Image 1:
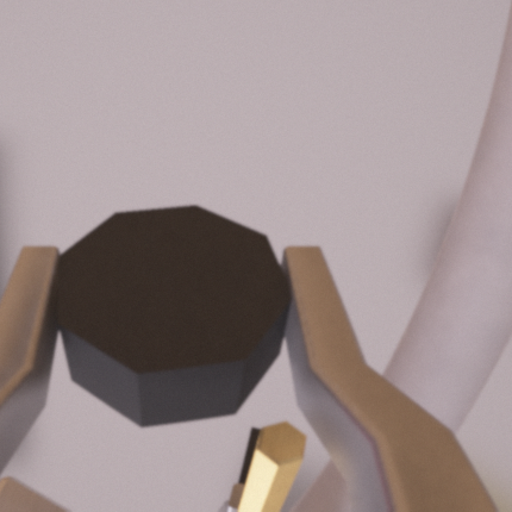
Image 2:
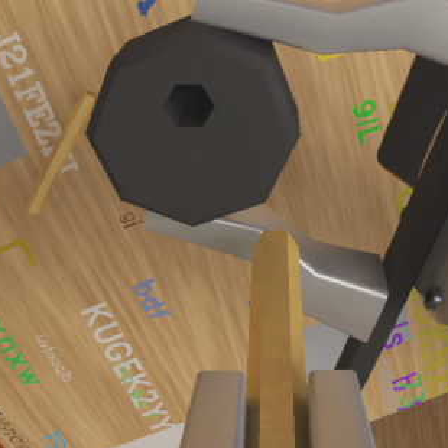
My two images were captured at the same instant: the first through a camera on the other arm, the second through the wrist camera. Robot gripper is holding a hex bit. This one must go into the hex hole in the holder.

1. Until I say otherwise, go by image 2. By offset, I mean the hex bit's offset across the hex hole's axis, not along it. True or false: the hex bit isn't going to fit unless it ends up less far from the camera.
True

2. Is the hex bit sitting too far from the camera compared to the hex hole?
Yes

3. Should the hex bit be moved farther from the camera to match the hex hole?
No

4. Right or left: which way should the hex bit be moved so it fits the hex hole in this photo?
left

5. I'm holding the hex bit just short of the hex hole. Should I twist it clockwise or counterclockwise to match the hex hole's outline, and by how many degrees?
Clockwise, 3 degrees.

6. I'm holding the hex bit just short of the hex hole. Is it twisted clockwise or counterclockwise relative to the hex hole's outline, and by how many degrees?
Counterclockwise, 3 degrees.

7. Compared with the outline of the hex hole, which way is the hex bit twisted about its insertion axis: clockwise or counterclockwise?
It's twisted counterclockwise.
